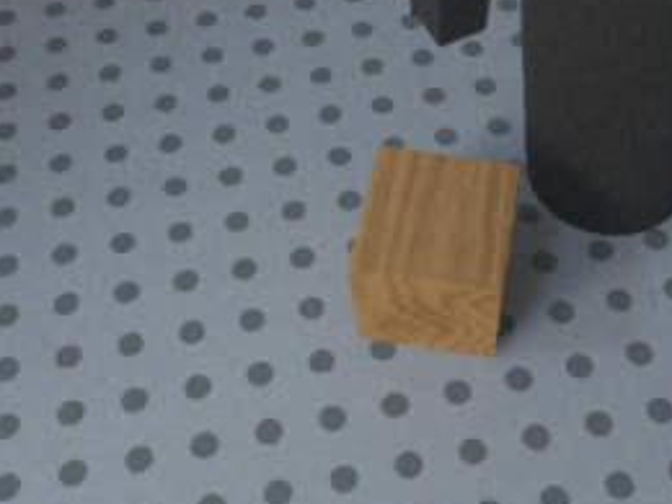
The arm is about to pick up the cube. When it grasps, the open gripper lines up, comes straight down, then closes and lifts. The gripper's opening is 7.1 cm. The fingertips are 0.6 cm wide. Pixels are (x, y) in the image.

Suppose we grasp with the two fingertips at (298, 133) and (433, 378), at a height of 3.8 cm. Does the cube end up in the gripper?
No
